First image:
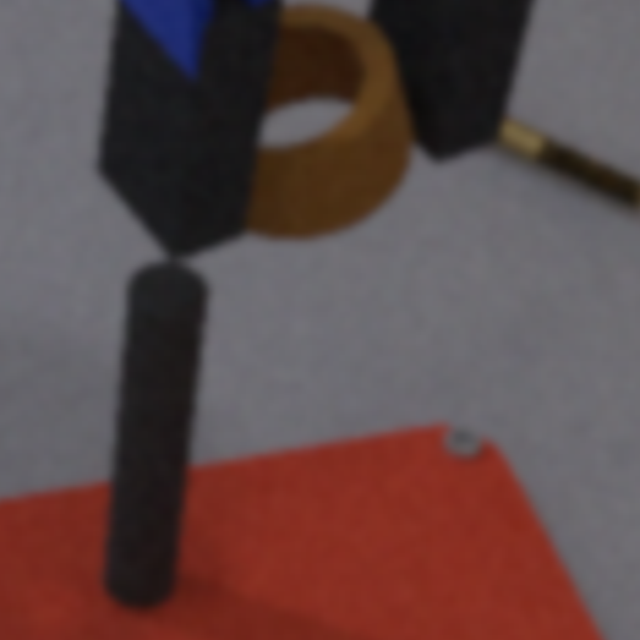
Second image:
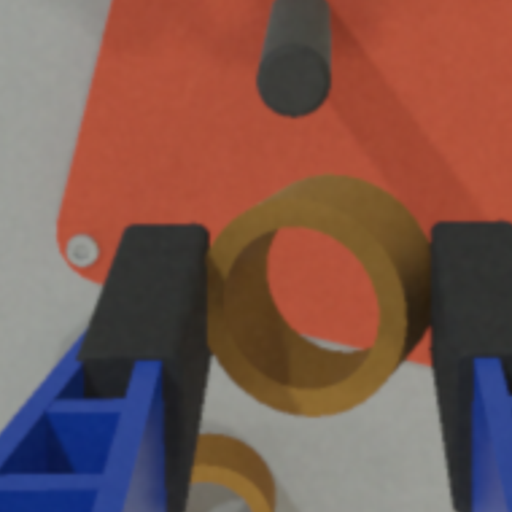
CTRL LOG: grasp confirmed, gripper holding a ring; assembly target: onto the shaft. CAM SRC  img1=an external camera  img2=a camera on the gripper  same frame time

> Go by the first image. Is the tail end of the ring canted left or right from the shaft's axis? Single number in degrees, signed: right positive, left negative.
-17
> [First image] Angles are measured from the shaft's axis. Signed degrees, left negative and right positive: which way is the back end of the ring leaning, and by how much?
-17°
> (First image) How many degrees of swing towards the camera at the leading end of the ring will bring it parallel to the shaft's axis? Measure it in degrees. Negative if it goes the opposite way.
10
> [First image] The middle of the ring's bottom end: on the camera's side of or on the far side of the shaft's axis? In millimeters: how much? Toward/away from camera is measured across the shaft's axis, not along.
9 mm to the camera's side
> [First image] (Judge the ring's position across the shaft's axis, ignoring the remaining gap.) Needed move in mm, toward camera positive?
-9 mm
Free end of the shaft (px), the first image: (169,283)
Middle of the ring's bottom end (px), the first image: (309,160)
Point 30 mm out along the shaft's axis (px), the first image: (188,88)
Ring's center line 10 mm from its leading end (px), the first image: (290,100)
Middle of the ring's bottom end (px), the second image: (339,275)
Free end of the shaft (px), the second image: (293,82)
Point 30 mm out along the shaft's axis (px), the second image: (288,138)
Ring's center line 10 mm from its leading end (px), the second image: (308,301)
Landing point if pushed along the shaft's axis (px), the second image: (337,202)
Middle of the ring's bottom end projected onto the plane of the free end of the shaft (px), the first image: (282,350)
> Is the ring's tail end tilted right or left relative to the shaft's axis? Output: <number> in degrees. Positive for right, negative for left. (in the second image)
-20
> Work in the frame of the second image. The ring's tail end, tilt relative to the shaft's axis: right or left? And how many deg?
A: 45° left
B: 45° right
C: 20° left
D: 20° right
C
